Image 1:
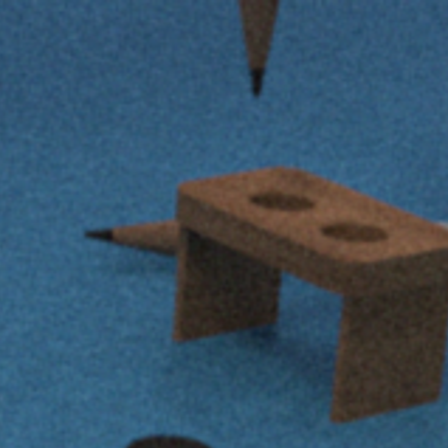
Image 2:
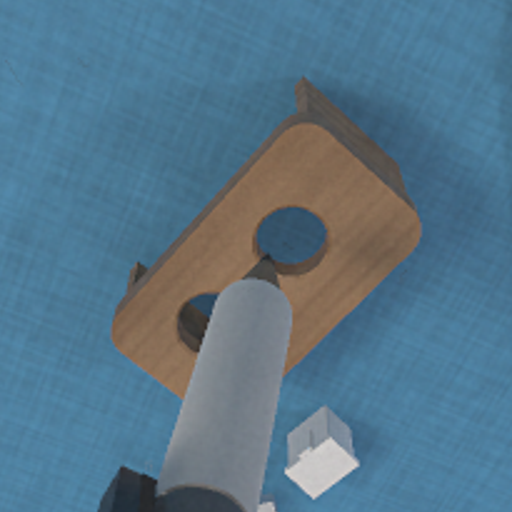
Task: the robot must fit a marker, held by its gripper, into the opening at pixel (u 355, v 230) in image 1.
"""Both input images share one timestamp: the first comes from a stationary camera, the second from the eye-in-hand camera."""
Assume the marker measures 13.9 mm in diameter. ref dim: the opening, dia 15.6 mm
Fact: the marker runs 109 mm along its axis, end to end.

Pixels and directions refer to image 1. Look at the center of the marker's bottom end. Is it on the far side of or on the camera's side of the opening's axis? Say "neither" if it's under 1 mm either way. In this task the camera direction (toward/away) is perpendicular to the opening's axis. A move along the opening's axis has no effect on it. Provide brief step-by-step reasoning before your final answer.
Image 1: leading end at (256, 96), opening at (355, 230)
Image 2: leading end at (267, 257), opening at (212, 326)
Let g be the gap along the axis, d the offset away from image 1's camera, and s the offset to the right in image 1
s ≈ -25.2 mm
In image 1 it looks 27.9 mm out along the axis: 0.96 g + 0.3 d + 0.01 s = 27.9
In image 2 it looks 10.0 mm across the axis (right is positive): 0.98 d + 0.19 s = 10.0
Solving: g = 24.6 mm, d = 15.1 mm
Answer: far side
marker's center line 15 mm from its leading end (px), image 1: (258, 31)
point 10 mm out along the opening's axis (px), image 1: (360, 187)
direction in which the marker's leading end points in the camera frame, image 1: [0.03, 0.82, 0.57]
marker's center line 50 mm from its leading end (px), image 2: (239, 367)
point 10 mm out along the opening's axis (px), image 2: (210, 347)
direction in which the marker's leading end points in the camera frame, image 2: [0.11, -0.53, 0.84]
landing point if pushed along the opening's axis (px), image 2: (266, 210)
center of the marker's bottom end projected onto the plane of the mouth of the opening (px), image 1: (247, 203)
